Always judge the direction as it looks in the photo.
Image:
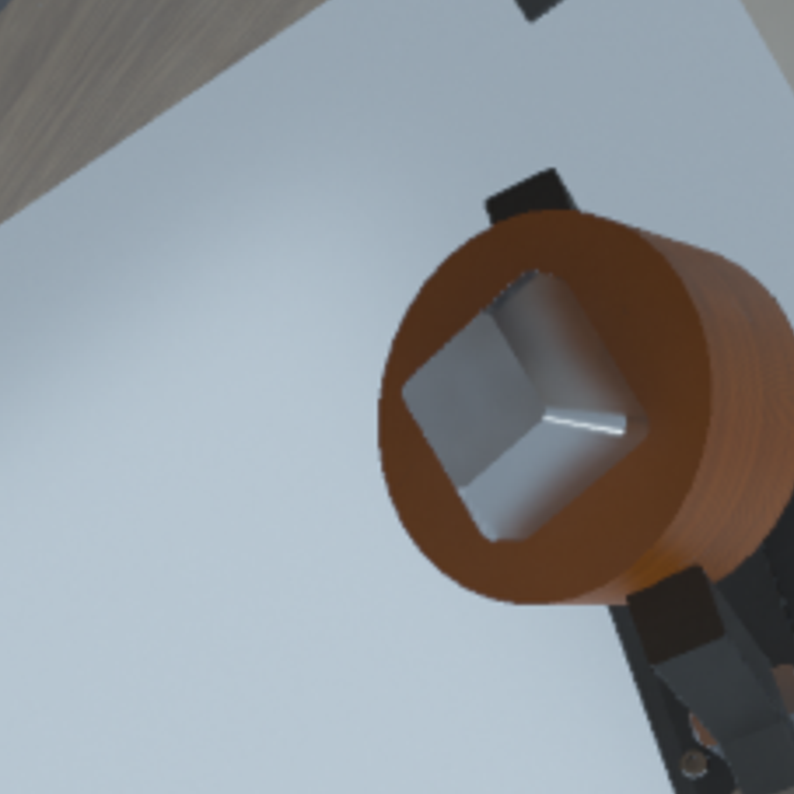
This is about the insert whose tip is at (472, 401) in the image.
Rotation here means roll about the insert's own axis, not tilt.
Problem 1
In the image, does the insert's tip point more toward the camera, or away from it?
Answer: toward

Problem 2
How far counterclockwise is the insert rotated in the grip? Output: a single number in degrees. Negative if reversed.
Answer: 8

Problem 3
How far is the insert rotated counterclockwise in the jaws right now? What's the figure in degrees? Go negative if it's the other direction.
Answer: 8
